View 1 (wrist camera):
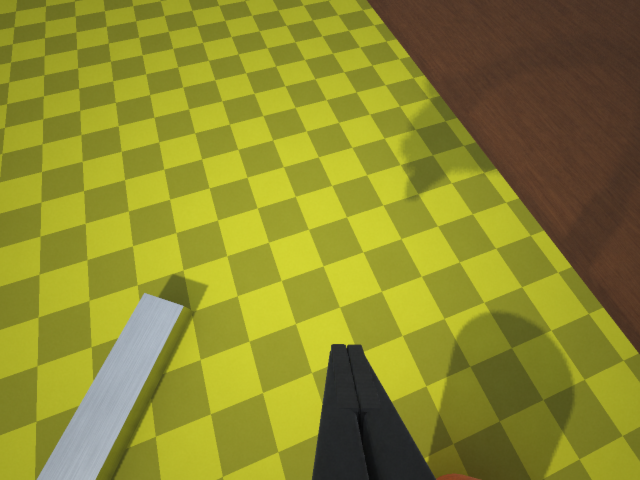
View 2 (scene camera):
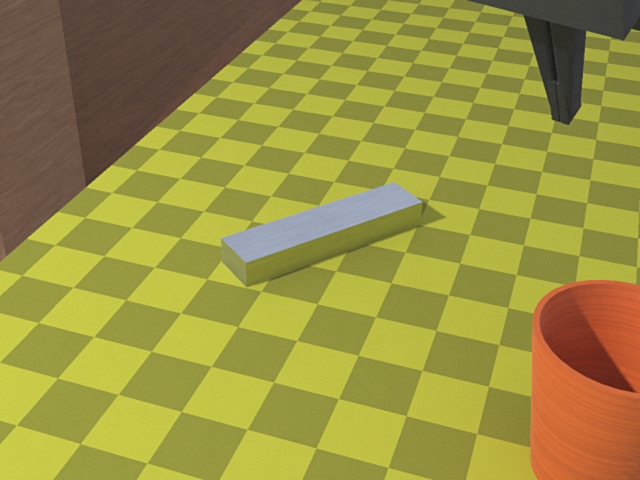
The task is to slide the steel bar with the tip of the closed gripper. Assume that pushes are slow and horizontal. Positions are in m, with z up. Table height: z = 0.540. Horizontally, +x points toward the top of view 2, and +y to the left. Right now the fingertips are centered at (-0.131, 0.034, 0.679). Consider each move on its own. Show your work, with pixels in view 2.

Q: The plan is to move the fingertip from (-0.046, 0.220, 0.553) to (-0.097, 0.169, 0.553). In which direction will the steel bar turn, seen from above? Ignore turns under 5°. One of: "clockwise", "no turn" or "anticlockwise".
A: Center of mass: (325, 231)
Path: (238, 220) to (310, 263)
Looking along the push, its line passes 0.038 m right of the center of mass.
Pushing on the right turns it counterclockwise.
Answer: anticlockwise

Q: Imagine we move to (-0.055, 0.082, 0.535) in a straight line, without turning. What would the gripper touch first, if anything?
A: Path of the gripper's tip: (566, 113) to (435, 253)
Height above the table: 0.139 m to -0.005 m
After 0.161 m, a finger hits the table at (434, 253).
Answer: The table

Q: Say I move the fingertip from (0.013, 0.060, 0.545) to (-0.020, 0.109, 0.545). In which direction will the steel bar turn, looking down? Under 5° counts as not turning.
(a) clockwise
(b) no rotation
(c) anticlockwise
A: Center of mass: (325, 231)
Path: (454, 192) to (393, 213)
The line of the push goes through the center of mass.
That leaves almost no lever to turn it.
Answer: b

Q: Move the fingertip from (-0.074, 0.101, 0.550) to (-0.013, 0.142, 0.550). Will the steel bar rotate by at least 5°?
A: Center of mass: (325, 231)
Path: (412, 249) to (349, 201)
Looking along the push, its line passes 0.037 m right of the center of mass.
Pushing on the right turns it counterclockwise.
Answer: Yes

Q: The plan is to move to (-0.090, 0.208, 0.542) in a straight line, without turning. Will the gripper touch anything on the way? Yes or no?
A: Path of the gripper's tip: (566, 113) to (252, 270)
Height above the table: 0.139 m to 0.002 m
After 0.197 m, a finger hits the steel bar at (279, 251).
Answer: Yes

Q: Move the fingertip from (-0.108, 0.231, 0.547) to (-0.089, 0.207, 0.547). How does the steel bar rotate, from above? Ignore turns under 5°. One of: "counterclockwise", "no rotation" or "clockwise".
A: Center of mass: (325, 231)
Path: (215, 278) to (254, 263)
Looking along the push, its line passes 0.001 m left of the center of mass.
That leaves almost no lever to turn it.
Answer: no rotation

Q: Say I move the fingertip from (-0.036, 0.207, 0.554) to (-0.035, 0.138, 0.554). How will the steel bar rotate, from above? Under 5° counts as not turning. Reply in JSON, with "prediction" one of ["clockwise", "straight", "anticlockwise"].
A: Center of mass: (325, 231)
Path: (258, 212) to (355, 213)
Looking along the push, its line passes 0.018 m left of the center of mass.
Pushing on the left turns it clockwise.
Answer: {"prediction": "clockwise"}

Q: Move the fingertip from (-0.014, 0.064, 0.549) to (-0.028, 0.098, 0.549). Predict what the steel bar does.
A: Center of mass: (325, 231)
Path: (454, 205) to (410, 214)
Looking along the push, its line passes 0.001 m left of the center of mass.
That leaves almost no lever to turn it.
Answer: It slides along with almost no turn.
